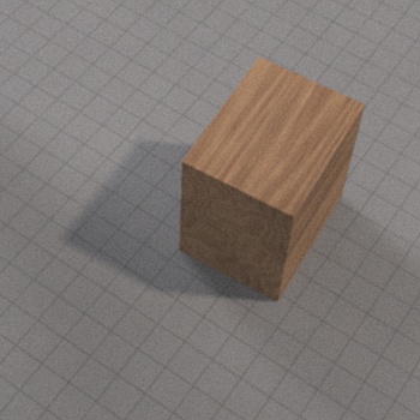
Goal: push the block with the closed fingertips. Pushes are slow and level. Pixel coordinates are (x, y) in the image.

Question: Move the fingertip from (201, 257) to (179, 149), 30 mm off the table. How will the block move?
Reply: It slides, and turns clockwise by about 40° (seen from above).

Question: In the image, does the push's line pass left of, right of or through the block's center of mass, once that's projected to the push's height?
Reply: Left of it

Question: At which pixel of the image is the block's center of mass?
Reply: (268, 180)

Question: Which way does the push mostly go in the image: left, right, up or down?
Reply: up
